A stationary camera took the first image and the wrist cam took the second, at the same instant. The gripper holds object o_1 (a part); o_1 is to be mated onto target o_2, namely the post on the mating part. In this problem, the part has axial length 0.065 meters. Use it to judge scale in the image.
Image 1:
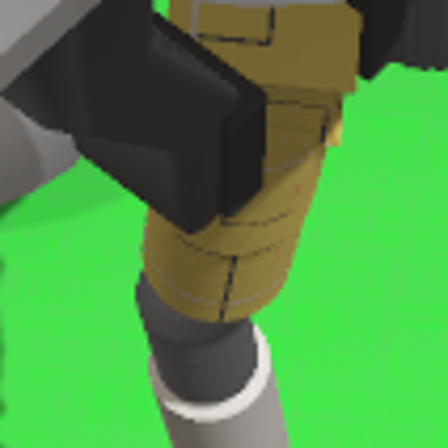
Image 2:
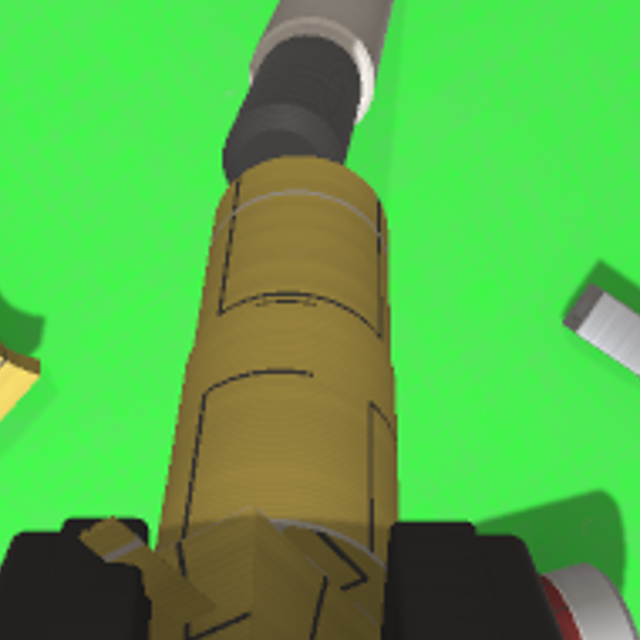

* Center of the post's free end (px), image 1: [188, 285]
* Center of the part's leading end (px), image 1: [217, 253]
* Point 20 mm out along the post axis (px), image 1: [171, 225]
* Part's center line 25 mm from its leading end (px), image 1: [233, 177]
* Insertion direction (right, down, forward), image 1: [-0.07, 0.42, 0.91]
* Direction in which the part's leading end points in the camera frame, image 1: [-0.23, 0.39, 0.89]
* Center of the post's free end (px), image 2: [279, 171]
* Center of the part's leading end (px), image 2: [300, 231]
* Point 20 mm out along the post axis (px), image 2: [251, 253]
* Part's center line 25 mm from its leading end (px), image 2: [289, 387]
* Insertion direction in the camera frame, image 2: [0.14, -0.57, 0.81]
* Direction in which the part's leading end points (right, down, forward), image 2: [0.06, -0.68, 0.73]
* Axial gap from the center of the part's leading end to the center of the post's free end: 9 mm
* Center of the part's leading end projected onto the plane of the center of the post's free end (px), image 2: [310, 196]
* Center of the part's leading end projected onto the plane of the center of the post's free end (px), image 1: [223, 278]
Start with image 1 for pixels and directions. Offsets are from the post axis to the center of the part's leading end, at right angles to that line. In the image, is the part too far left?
No
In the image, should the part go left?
Yes
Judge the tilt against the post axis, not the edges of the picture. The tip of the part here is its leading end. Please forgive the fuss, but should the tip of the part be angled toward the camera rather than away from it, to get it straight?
Yes
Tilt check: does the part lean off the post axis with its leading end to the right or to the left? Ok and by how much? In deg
Left, 9 degrees
